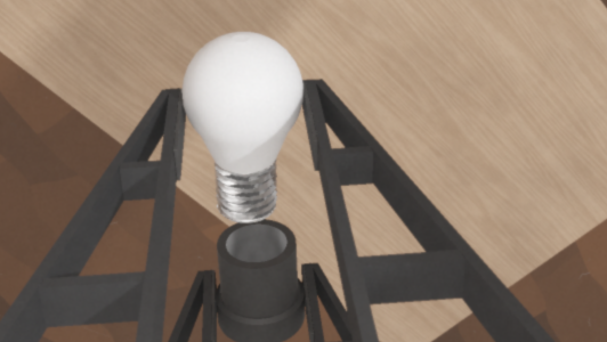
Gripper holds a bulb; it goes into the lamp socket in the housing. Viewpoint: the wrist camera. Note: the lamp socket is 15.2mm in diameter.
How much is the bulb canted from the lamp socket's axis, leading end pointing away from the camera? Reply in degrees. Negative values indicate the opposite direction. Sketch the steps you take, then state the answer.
Leading end at [246, 205]
30 mm back along its center line: [242, 91]
If it were straight, that would be at [238, 88]
The difference has a component of 3.5 px towards the camera
At about 2.12 px/mm, that's 3.5 / 2.12 = 1.7 mm
Its back end leans asin(1.7 / 30) = 3° that way, so its leading end points away from the camera
=> 3
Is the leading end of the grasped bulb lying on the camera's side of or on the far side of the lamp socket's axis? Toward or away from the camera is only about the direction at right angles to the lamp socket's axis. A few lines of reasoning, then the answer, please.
Leading end at [246, 205], lamp socket at [256, 242]
Gap along the axis ≈ 18.1 mm
Pushed straight in, it lands at [251, 268]
Its miss has a component of 25.5 px towards the camera
Scale that way ≈ 2.62 px/mm
Offset = 25.5 / 2.62 = 9.7 mm
=> Camera's side
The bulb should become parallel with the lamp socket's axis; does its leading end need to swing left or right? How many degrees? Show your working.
Leading end at [246, 205]
30 mm back along its center line: [242, 91]
If it were straight, that would be at [238, 88]
The difference has a component of 4.0 px right
At about 4.72 px/mm, that's 4.0 / 4.72 = 0.8 mm
Its back end leans asin(0.8 / 30) = 2° that way, so its leading end points left
=> 2° right
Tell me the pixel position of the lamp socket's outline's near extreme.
[257, 262]
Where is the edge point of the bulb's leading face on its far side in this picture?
[245, 187]
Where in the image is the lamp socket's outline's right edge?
[286, 240]
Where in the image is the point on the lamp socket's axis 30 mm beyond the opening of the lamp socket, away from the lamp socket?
[249, 138]
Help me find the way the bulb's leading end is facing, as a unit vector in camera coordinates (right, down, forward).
[0.02, 0.89, 0.46]
